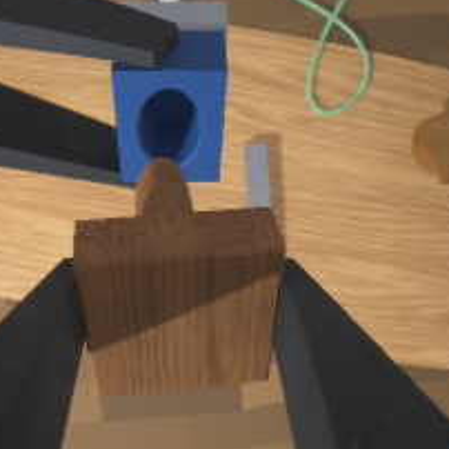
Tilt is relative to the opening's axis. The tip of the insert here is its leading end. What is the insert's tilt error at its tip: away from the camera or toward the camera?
The tip is off by 17° away from the camera.
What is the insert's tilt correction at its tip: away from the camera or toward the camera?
The tip needs 17° toward the camera.
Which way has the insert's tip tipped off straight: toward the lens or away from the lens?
Away from the lens, by 17°.
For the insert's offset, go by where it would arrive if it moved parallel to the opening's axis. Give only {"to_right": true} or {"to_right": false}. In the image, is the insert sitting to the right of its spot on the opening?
{"to_right": false}
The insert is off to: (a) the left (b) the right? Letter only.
a
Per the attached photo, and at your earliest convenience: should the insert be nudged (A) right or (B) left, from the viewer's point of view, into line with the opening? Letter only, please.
A
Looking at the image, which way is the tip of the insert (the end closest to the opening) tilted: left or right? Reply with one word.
left
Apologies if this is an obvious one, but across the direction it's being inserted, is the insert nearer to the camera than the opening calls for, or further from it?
further
